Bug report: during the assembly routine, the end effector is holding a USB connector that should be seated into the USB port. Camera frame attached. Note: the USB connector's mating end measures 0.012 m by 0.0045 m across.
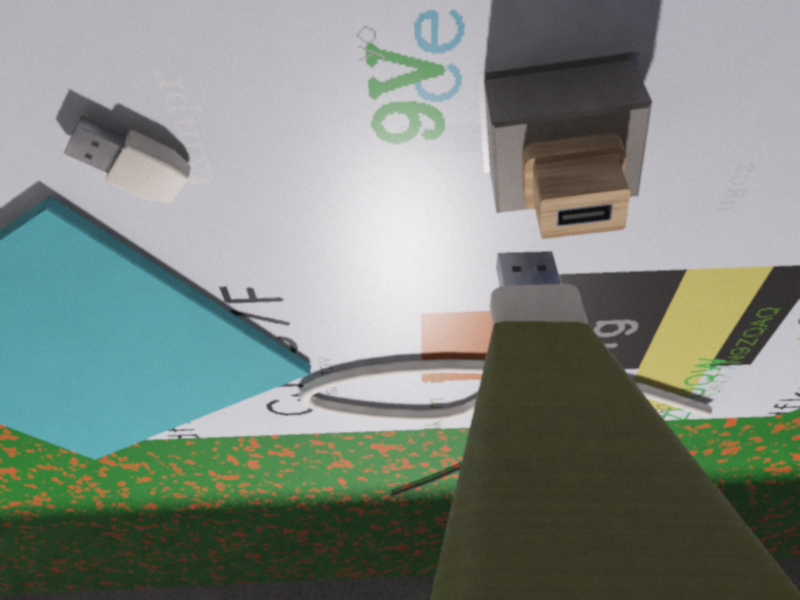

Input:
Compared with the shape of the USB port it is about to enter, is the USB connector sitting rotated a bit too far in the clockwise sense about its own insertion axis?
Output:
Yes
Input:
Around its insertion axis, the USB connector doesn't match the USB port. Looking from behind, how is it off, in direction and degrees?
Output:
Clockwise by 8°
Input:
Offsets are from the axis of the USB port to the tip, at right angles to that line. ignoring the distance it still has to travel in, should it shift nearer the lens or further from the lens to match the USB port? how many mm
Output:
further from the lens, 6.9 mm
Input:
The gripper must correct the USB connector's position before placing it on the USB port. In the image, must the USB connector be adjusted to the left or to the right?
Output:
To the right
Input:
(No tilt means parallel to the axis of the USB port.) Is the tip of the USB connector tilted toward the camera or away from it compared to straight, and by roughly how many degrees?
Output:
Away from the camera, 4°
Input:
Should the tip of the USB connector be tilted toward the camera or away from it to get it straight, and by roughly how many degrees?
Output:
Toward the camera, 4°
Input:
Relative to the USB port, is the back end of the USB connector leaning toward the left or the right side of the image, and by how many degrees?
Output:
Toward the right side, 2 degrees
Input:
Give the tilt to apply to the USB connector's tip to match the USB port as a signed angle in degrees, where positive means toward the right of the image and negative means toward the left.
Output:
+2°
